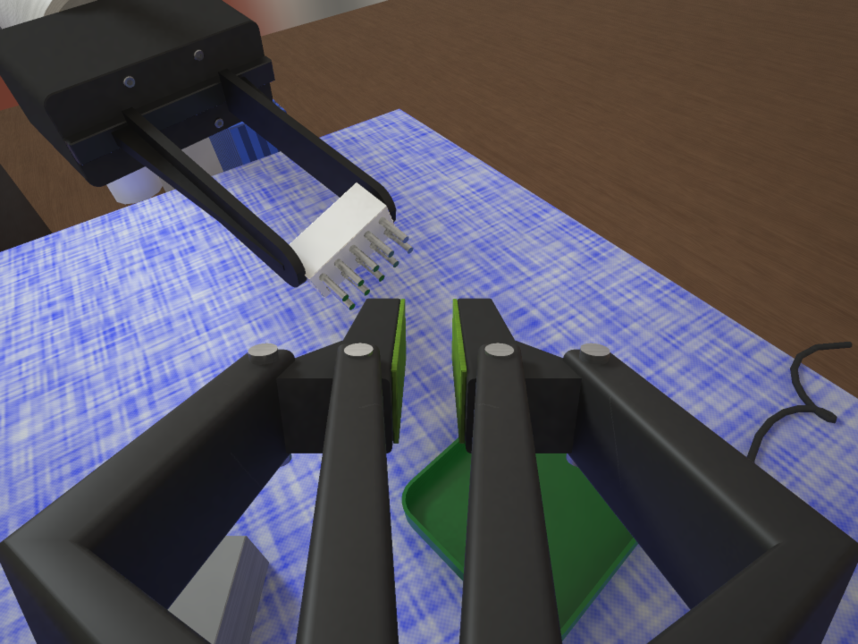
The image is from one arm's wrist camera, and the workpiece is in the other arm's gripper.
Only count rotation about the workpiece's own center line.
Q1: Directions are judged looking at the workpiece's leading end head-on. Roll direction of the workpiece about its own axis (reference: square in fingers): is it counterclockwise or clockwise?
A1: Counterclockwise
